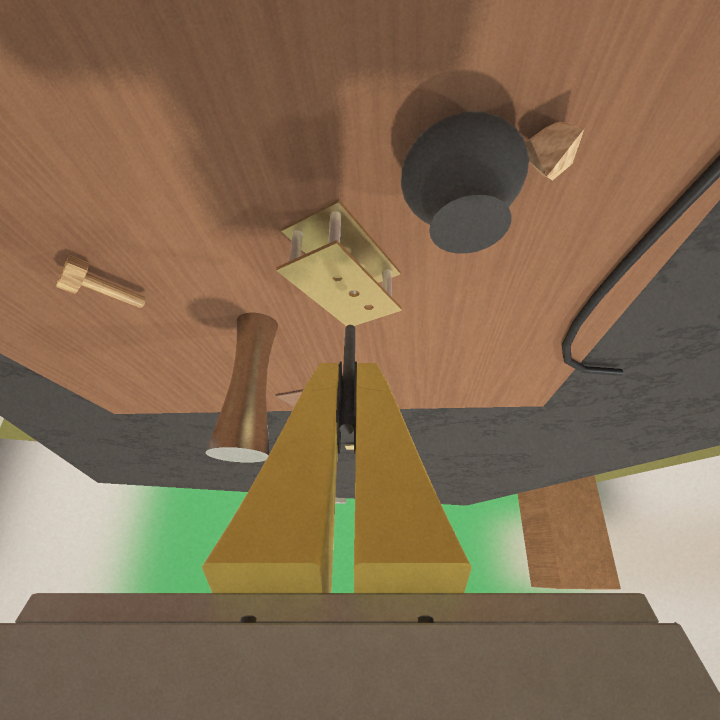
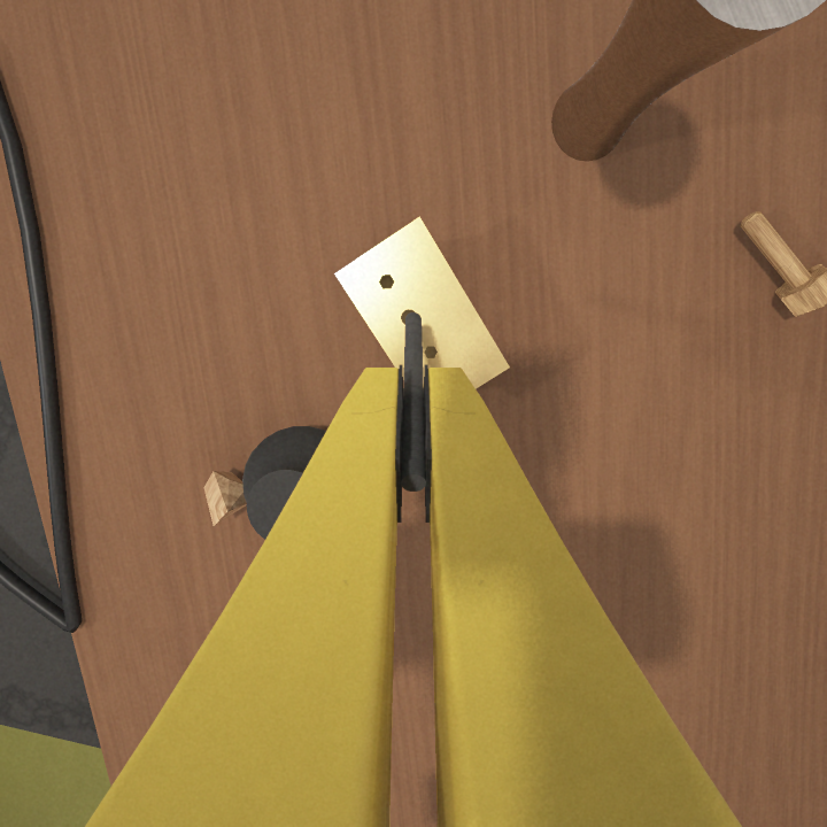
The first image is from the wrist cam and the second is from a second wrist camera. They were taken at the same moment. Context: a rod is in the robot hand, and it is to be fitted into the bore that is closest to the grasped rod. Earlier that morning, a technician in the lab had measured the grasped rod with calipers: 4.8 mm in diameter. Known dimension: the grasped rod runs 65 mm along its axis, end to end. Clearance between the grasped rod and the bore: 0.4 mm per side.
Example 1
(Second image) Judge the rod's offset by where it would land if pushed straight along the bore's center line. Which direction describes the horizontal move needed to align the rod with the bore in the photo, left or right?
Left

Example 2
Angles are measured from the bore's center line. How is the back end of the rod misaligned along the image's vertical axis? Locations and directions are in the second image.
Tilted down

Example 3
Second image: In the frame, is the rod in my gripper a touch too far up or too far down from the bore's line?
down

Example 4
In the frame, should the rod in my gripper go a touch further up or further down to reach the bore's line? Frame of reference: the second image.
up
